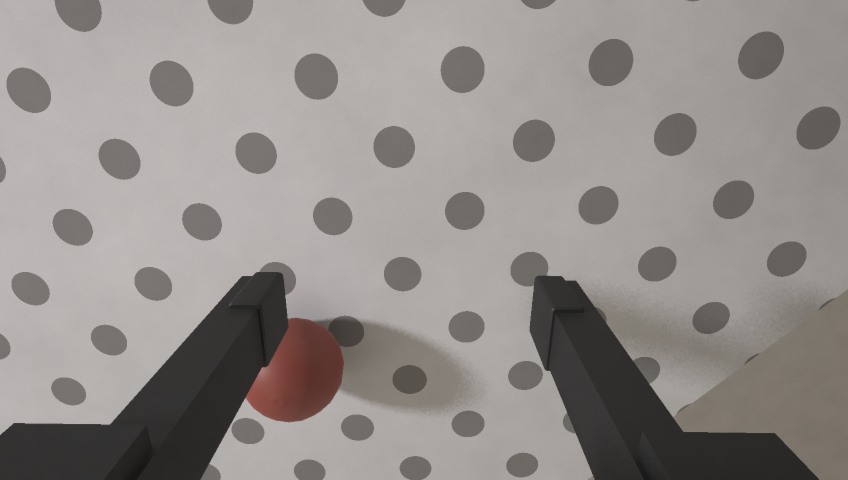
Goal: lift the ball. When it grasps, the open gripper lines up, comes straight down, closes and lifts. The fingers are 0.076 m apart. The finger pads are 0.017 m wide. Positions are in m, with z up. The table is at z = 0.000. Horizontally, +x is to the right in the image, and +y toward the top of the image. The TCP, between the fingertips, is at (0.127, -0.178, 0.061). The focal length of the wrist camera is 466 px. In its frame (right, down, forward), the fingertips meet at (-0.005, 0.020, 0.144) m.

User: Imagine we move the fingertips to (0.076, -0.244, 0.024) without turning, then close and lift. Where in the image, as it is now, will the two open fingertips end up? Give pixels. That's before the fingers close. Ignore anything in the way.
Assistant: (209, 396) and (384, 398)

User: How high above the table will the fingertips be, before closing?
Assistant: 0.024 m

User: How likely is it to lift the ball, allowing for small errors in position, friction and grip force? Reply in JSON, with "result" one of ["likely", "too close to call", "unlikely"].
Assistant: {"result": "likely"}

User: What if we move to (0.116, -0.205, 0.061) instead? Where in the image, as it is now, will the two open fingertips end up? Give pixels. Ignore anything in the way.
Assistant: (262, 374) and (492, 377)

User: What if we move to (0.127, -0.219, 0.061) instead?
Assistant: (298, 408) and (522, 411)

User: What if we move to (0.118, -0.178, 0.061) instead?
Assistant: (259, 301) and (504, 304)
